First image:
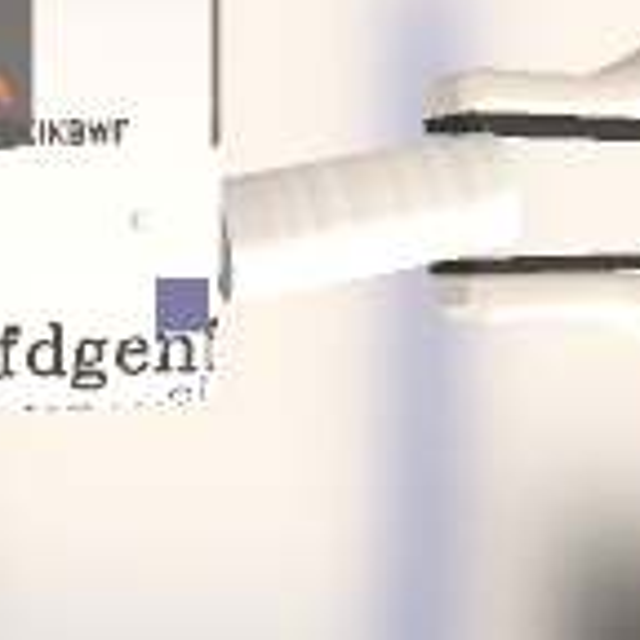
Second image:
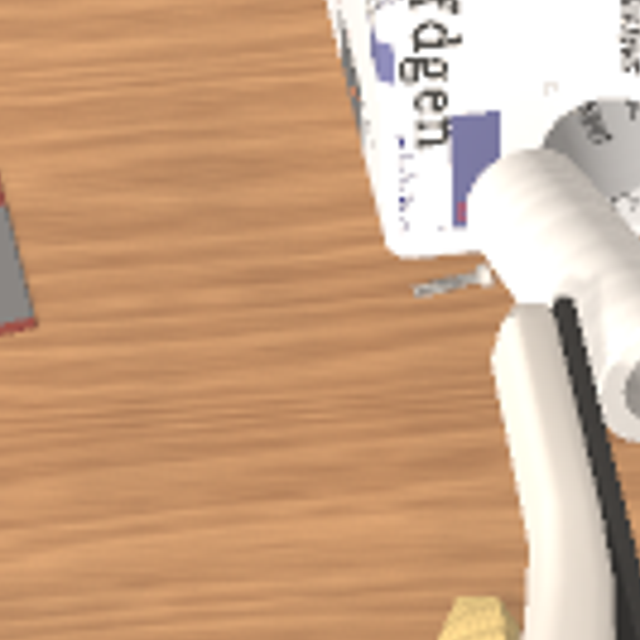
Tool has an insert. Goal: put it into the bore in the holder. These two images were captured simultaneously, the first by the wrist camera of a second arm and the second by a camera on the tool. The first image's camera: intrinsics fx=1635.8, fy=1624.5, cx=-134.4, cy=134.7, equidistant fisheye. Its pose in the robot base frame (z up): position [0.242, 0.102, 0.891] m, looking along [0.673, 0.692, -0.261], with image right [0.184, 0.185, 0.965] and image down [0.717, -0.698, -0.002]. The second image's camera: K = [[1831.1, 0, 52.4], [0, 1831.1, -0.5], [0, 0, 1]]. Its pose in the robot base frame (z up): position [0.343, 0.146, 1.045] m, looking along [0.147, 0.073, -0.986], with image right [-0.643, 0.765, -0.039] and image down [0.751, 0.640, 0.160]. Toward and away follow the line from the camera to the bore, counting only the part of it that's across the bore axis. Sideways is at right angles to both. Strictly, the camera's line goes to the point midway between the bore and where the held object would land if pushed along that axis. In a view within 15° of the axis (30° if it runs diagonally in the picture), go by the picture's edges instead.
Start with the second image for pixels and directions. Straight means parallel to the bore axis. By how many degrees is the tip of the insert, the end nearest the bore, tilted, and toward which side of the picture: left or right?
11° to the left
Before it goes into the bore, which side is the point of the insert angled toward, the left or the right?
It's angled toward the left.
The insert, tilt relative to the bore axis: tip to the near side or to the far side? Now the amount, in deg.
Far side, 3 degrees
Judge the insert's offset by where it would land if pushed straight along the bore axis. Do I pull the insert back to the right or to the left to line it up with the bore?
right
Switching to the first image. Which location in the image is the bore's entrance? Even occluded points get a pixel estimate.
(160, 150)
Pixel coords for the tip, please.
(216, 241)
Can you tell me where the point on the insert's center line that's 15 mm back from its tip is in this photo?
(370, 212)
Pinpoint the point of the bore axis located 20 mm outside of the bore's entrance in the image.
(363, 149)
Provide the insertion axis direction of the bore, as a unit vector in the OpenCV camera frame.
[-0.99, 0.00, -0.12]
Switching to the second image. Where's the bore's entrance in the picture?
(604, 150)
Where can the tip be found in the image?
(526, 204)
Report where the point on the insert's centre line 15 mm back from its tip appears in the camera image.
(596, 293)
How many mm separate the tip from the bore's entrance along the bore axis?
6 mm
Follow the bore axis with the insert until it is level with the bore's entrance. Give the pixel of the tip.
(512, 166)
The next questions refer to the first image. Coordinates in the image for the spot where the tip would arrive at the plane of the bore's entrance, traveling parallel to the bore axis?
(156, 242)
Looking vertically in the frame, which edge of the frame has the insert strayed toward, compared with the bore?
The bottom edge
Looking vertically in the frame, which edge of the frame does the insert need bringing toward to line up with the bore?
The top edge
